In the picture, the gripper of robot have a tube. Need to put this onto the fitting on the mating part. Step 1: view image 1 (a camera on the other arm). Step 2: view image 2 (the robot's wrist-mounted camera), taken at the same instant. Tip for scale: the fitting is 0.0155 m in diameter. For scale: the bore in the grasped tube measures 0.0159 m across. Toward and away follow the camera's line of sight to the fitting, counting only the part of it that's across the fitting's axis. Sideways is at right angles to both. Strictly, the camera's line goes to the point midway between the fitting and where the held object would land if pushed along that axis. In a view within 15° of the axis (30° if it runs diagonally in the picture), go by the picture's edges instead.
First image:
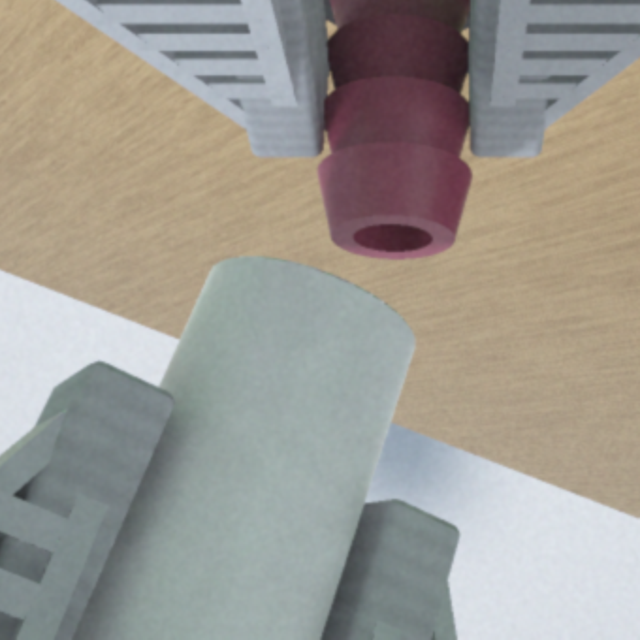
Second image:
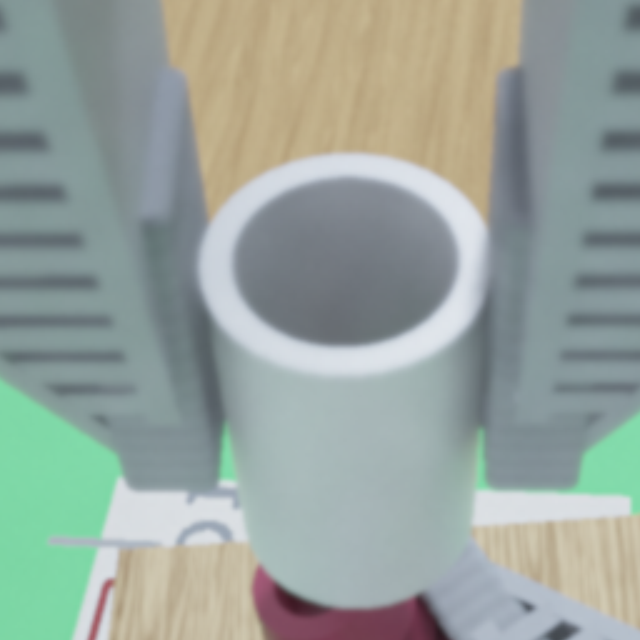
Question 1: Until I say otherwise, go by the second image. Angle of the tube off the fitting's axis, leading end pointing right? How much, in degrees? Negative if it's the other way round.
-16
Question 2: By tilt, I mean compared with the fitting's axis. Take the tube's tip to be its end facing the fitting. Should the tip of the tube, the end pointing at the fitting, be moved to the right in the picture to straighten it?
Yes
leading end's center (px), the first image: x=313, y=309
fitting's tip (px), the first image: x=392, y=238
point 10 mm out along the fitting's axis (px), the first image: x=389, y=340
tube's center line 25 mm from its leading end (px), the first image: x=205, y=587
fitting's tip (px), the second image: x=313, y=578
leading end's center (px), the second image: x=358, y=507
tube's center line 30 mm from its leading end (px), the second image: x=347, y=279
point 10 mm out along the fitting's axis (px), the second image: x=273, y=528
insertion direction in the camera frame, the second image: [0.29, 0.50, 0.82]
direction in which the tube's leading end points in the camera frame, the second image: [0.00, 0.57, 0.82]
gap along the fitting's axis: 0.008 m
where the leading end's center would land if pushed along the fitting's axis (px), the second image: x=385, y=546
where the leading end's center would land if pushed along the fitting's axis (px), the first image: x=318, y=231
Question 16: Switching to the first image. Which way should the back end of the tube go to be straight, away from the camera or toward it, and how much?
Away from the camera, 5 degrees.
